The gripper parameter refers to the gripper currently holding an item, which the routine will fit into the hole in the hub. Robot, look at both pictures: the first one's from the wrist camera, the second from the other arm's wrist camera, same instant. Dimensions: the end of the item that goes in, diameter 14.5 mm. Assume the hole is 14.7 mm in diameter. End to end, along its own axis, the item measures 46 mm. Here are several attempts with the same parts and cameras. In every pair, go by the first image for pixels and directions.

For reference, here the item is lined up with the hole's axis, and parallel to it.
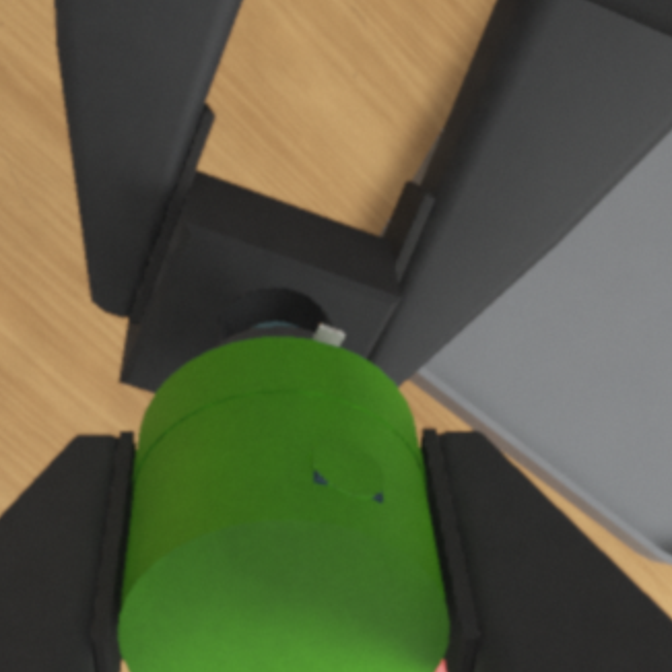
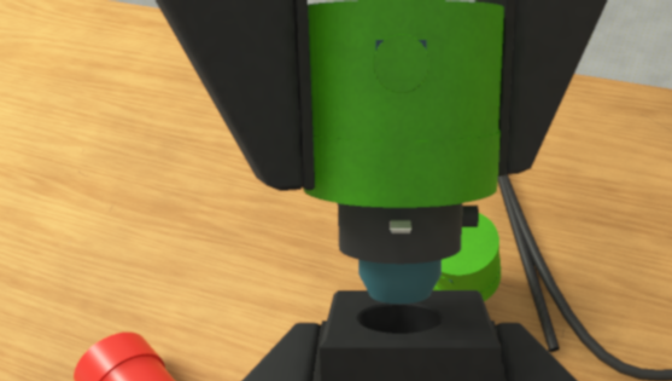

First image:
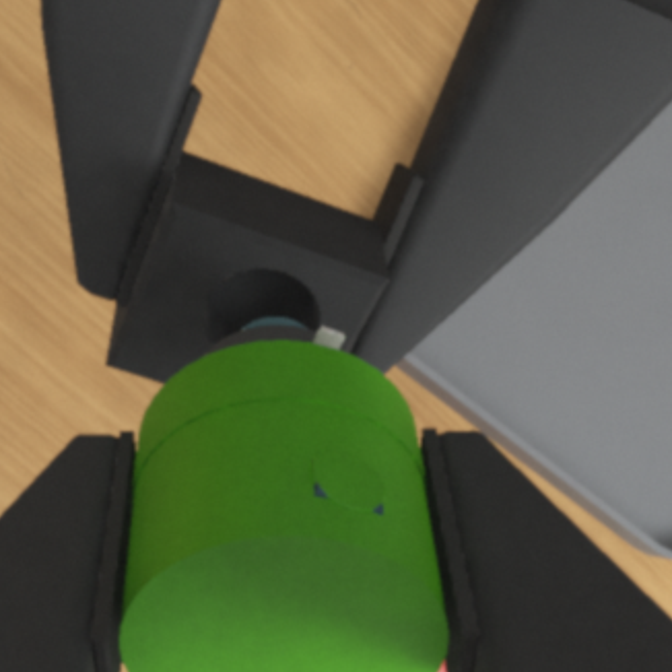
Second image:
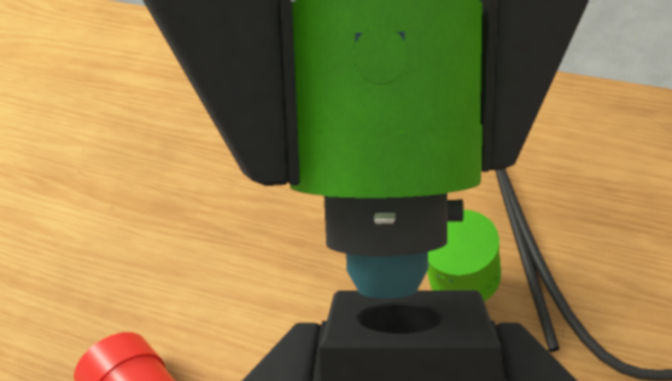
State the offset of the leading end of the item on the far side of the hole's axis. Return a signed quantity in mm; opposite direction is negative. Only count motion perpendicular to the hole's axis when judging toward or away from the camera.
1.7

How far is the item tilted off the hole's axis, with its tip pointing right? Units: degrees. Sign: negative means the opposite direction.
0
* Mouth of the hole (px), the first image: [261, 318]
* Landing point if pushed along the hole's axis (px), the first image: [273, 328]

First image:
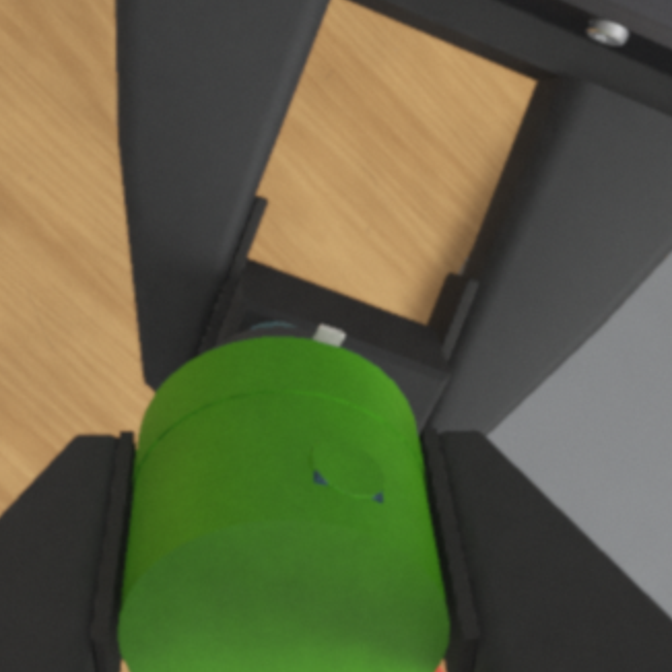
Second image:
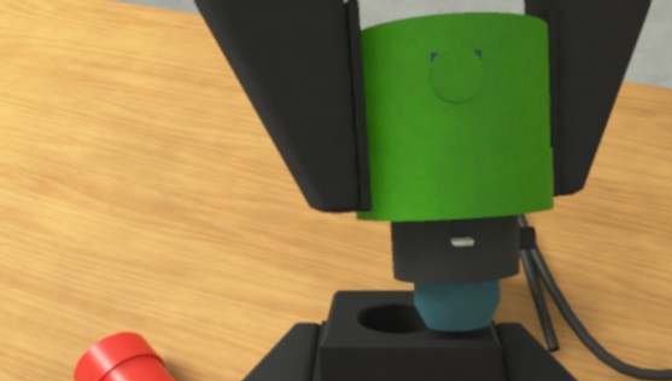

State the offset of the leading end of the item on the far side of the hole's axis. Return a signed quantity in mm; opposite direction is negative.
-10.0

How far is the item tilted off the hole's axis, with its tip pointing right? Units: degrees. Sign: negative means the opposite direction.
2
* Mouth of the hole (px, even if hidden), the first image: [325, 415]
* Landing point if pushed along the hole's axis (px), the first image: [274, 352]
